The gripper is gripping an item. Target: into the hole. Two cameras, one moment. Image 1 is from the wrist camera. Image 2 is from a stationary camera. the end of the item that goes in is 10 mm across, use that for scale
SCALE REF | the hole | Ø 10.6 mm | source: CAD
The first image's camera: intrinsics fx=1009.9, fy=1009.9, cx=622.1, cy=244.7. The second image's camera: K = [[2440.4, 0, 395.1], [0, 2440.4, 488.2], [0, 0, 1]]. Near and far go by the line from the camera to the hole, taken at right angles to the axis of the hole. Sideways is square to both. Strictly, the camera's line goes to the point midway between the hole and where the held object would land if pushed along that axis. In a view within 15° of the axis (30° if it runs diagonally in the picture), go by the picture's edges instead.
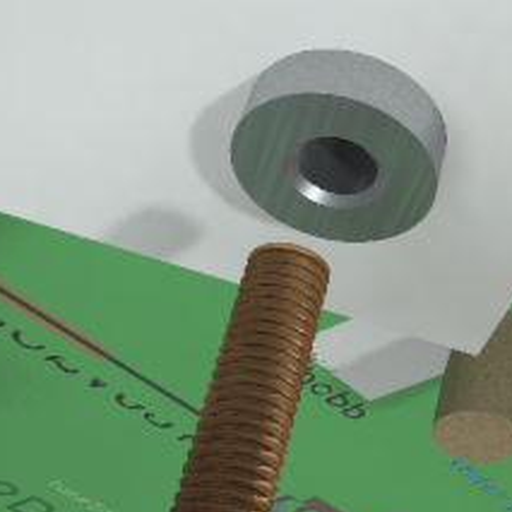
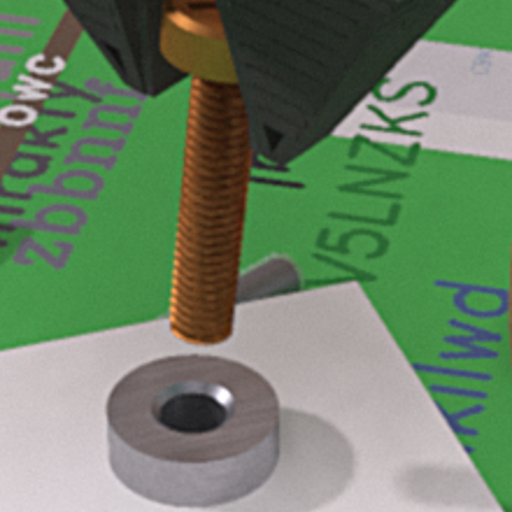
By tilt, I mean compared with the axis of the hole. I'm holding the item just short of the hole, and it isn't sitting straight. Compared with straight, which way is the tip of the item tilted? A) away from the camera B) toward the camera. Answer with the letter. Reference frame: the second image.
B

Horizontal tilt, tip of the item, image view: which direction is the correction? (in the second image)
Right

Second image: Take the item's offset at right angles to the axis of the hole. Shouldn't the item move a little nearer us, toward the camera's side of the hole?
No

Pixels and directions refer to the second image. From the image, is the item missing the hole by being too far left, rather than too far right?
No
